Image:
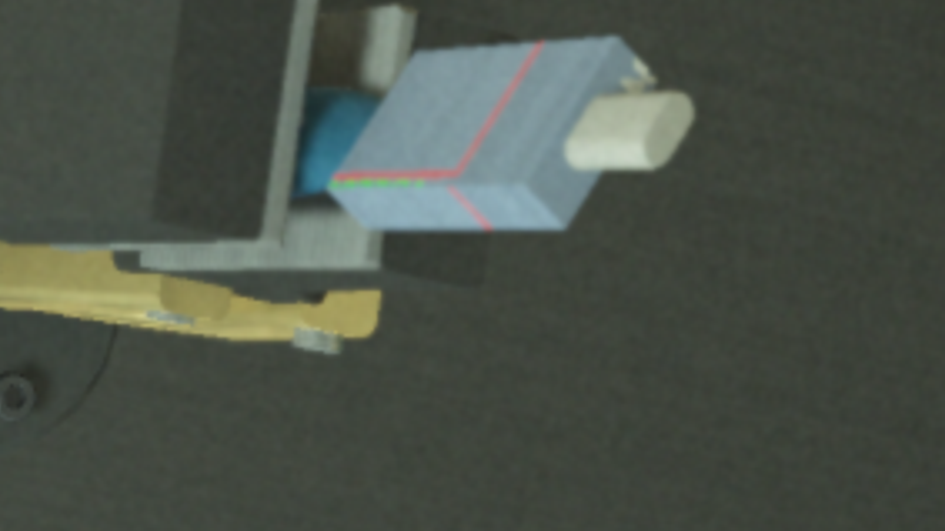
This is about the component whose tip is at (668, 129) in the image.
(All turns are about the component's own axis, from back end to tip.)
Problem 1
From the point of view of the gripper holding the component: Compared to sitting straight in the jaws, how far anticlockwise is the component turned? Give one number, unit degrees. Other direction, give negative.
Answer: 28

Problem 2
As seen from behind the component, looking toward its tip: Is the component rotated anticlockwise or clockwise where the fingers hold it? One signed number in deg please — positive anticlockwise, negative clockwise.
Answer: 28

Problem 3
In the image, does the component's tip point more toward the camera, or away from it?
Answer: Toward
